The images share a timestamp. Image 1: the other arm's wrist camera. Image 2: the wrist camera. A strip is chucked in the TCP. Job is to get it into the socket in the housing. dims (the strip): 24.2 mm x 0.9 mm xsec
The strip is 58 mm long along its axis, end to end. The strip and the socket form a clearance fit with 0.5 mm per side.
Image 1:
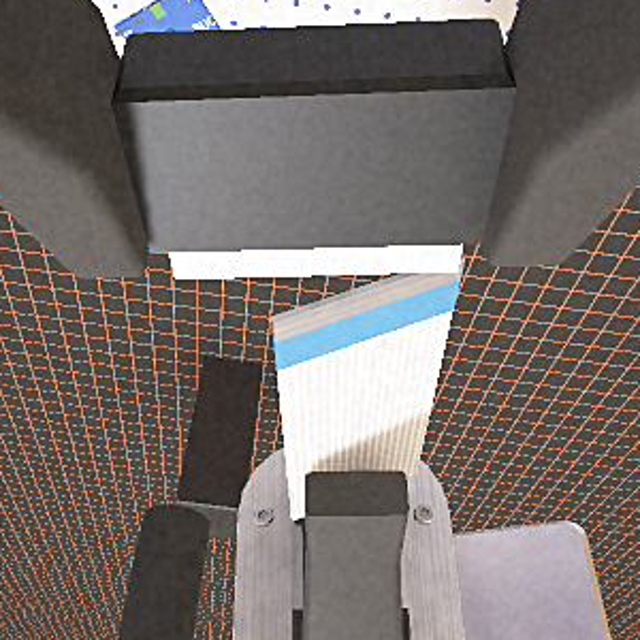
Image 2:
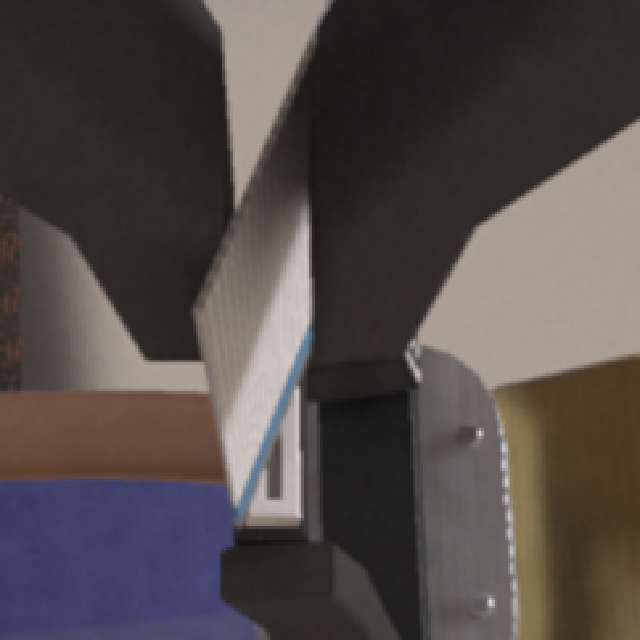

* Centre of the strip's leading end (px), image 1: (370, 286)
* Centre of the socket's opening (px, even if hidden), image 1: (314, 255)
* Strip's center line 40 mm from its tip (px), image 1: (358, 447)
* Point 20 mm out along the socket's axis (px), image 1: (317, 364)
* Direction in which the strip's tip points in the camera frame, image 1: [-0.05, -0.53, -0.84]
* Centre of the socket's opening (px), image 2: (272, 405)
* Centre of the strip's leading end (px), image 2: (273, 437)
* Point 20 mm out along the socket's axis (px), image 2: (280, 341)
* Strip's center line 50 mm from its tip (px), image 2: (268, 218)
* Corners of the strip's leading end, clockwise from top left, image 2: (303, 351), (309, 353), (241, 527), (234, 524)
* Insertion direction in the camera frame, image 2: [-0.01, 0.25, 0.97]
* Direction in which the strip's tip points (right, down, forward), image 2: [0.04, 0.25, 0.97]
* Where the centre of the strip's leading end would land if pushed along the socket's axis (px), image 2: (271, 451)
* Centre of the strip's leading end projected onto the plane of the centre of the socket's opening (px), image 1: (372, 252)

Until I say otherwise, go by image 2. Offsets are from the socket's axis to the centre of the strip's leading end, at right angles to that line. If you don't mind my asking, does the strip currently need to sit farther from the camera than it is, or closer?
farther

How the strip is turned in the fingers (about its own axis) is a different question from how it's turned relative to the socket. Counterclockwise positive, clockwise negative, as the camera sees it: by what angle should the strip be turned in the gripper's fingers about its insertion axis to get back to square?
21°

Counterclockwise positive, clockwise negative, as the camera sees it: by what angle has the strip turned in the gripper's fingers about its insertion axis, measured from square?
-21°

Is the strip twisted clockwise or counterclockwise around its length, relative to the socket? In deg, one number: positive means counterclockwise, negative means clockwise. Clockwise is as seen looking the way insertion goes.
-21

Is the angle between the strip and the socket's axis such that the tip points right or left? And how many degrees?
Right, 3°

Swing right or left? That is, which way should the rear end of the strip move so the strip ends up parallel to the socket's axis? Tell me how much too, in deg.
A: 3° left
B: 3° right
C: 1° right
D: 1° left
B

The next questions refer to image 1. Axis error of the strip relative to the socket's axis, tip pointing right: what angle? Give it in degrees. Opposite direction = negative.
0
